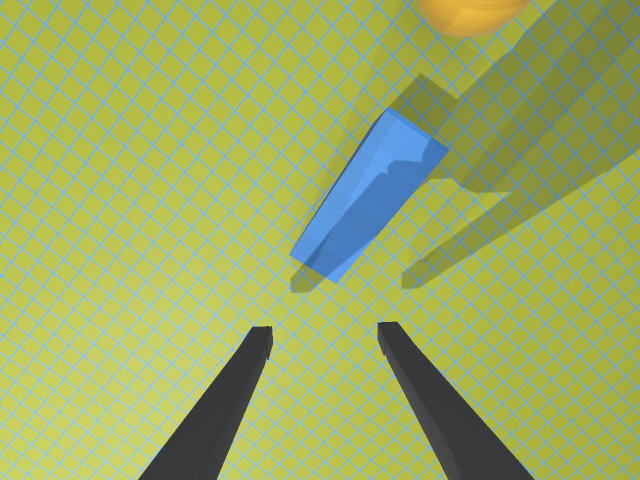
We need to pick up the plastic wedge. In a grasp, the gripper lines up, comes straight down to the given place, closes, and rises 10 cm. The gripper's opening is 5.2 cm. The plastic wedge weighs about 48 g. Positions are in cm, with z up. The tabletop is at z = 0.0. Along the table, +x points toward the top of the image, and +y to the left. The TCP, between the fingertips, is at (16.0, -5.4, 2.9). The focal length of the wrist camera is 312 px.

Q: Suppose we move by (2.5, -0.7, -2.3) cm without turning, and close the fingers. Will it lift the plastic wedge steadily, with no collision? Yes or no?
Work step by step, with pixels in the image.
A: Open fingertips: (290, 273) and (384, 270)
Their height above the table: 0.6 cm
Way in: clear.
The fingers overlap it by 0.3 cm from their tips.
They meet a corner or a slope.
That's too steep for friction to hold.
Answer: No

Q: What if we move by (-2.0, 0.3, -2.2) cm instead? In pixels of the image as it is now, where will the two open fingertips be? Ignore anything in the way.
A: (273, 347) and (363, 344)

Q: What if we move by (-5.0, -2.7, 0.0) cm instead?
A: (327, 422) and (426, 418)

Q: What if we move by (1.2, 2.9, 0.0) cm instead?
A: (213, 311) and (319, 307)

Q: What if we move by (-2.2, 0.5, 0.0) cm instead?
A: (264, 374) and (366, 370)

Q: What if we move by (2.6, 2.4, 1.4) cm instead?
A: (211, 295) and (330, 291)

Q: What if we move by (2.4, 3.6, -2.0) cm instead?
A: (211, 276) and (306, 273)
